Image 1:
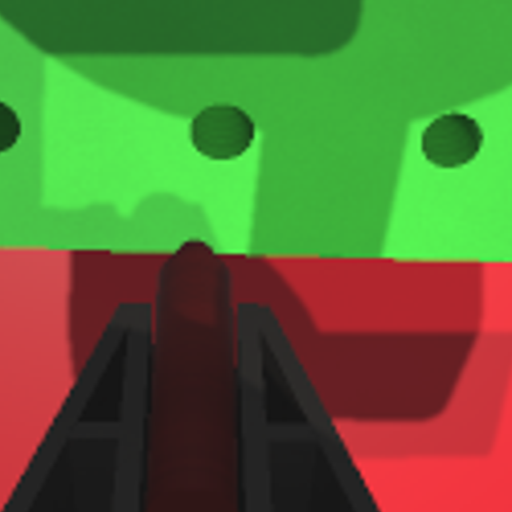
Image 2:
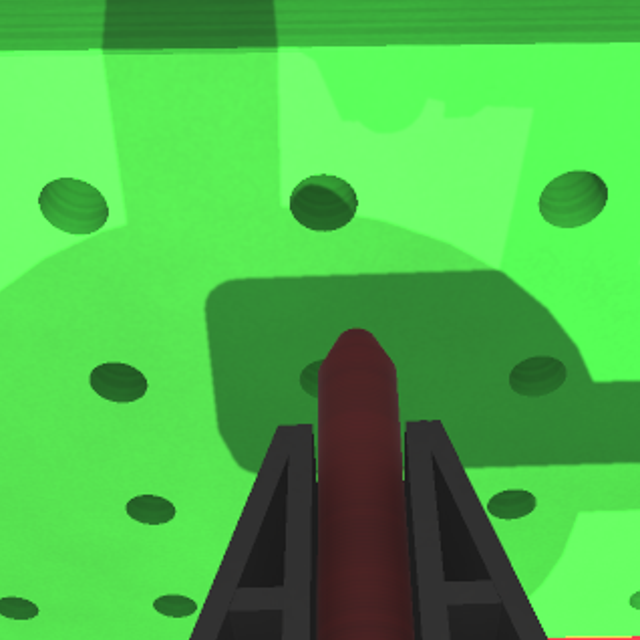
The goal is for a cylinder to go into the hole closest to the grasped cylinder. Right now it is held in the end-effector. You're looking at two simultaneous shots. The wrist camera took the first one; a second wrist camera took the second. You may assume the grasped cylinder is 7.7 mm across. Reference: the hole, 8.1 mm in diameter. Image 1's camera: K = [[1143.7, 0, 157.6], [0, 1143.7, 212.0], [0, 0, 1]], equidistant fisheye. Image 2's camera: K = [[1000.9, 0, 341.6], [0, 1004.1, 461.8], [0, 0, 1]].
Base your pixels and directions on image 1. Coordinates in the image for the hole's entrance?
(222, 132)

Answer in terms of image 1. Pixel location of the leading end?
(194, 254)

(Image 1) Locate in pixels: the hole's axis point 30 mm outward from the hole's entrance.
(226, 277)

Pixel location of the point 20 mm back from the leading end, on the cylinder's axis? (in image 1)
(193, 380)

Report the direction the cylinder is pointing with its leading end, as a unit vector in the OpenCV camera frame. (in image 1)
[0.03, -0.56, 0.83]

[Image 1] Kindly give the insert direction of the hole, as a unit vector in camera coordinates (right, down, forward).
[0.03, -0.56, 0.83]

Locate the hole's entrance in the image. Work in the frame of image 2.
(323, 203)

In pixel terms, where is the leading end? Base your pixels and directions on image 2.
(356, 342)

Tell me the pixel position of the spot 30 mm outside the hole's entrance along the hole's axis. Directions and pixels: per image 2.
(324, 388)

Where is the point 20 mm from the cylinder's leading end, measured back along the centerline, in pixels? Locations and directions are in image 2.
(361, 500)

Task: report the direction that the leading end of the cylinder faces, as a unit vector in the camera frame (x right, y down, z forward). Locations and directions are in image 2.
[-0.01, -0.77, 0.64]

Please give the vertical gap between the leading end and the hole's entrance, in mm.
24.7

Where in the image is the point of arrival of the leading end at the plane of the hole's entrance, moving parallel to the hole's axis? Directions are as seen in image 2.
(351, 195)

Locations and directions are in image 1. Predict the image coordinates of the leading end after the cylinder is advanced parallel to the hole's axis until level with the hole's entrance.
(195, 138)

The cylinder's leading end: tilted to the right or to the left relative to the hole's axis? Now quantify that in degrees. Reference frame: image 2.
0.0°

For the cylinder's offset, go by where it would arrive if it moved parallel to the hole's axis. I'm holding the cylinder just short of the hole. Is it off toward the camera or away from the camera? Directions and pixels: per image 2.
It's off toward the camera.

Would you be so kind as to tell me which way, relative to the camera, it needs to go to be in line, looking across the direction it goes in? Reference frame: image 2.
Away from the camera

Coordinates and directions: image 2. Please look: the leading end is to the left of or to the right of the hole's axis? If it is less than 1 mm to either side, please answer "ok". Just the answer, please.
Right

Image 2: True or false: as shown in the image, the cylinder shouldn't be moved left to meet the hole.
False
